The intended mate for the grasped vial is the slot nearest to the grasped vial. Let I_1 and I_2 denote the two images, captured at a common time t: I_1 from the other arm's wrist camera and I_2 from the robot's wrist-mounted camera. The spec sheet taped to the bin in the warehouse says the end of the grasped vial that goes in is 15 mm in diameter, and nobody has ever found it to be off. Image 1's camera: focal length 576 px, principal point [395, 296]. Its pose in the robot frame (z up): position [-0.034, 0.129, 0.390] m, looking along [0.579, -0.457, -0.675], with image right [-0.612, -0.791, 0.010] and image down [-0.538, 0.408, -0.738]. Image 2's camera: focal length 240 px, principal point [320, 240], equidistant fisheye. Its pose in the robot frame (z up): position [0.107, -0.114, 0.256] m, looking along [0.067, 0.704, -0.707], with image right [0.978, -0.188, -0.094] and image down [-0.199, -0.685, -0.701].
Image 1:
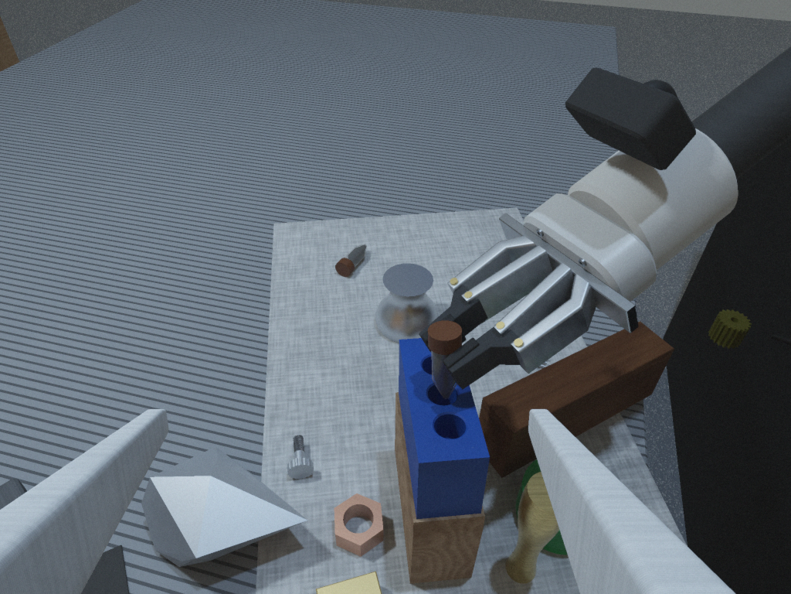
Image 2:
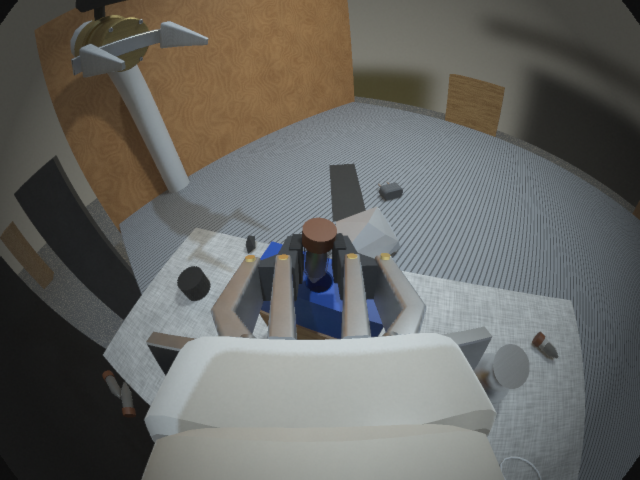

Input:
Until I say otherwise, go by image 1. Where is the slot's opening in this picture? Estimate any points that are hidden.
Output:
[442, 393]

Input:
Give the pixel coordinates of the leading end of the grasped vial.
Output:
[446, 396]

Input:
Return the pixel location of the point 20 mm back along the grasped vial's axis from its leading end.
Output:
[445, 369]

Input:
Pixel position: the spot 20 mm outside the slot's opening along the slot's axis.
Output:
[444, 367]

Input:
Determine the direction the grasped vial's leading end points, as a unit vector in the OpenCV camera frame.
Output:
[0.06, 0.84, 0.54]

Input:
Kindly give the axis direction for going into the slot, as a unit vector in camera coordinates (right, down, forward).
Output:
[0.00, 0.80, 0.60]

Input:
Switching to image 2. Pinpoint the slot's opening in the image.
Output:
[319, 280]

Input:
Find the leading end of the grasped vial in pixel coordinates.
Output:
[313, 280]

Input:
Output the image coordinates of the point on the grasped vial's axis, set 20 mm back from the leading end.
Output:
[315, 261]

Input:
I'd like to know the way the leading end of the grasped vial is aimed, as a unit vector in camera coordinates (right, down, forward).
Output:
[-0.09, 0.69, 0.71]

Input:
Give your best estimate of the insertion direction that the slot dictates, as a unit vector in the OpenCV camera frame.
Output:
[0.00, 0.68, 0.73]

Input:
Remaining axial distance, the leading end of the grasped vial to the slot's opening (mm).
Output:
0 mm

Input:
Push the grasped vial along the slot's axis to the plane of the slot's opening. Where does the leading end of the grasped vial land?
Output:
[313, 280]

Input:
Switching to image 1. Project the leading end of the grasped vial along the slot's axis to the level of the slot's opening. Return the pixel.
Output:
[446, 397]

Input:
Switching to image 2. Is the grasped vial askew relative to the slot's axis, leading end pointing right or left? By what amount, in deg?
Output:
Left, 5 degrees

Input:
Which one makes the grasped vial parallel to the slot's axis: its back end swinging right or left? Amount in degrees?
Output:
Left, 5 degrees

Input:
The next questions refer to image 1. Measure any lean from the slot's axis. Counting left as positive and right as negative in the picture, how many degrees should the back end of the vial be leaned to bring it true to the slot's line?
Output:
-4°

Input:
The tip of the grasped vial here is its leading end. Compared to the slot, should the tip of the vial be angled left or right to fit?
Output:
Left.
